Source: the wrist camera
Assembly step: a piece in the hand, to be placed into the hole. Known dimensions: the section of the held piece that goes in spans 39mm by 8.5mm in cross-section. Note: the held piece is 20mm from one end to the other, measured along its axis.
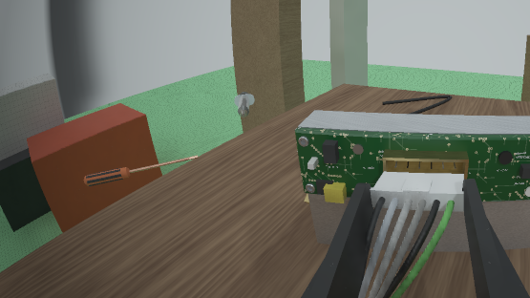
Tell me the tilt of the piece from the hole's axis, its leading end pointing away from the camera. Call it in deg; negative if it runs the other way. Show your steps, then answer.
Leading end at [423, 180]
10 mm back along its center line: [419, 190]
If it were straight, that would be at [423, 192]
The difference has a component of 1.2 px towards the camera
At about 1.78 px/mm, that's 1.2 / 1.78 = 0.7 mm
Its back end leans asin(0.7 / 10) = 4° that way, so its leading end points away from the camera
So: 4
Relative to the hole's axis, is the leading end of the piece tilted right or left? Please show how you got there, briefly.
Leading end at [423, 180]
10 mm back along its center line: [419, 190]
If it were straight, that would be at [423, 192]
The difference has a component of 3.5 px left
At about 2.2 px/mm, that's 3.5 / 2.2 = 1.6 mm
Its back end leans asin(1.6 / 10) = 9° that way, so its leading end points right
So: Right
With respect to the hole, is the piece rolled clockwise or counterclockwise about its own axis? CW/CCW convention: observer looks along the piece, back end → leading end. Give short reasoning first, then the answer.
Across its leading end, its midline runs from [384, 178] to [464, 181]
Matched to the hole, that would run from [384, 175] to [463, 184]
So it's rolled about 5° counterclockwise
So: Counterclockwise
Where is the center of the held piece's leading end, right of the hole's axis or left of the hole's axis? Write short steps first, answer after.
Leading end at [423, 180], hole at [425, 169]
Gap along the axis ≈ 6.6 mm
Pushed straight in, it lands at [423, 173]
Its miss has a component of 1.7 px left
Scale that way ≈ 2.0 px/mm
Offset = 1.7 / 2.0 = 0.8 mm
So: Left
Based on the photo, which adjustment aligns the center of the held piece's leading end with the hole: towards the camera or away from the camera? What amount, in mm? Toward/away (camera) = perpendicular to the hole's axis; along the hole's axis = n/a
Towards, 2.4 mm
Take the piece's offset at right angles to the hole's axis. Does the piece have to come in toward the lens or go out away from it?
in
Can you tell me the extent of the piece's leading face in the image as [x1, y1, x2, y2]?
[384, 171, 464, 188]
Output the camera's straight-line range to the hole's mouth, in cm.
15.6 cm
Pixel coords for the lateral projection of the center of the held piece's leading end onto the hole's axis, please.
[425, 176]
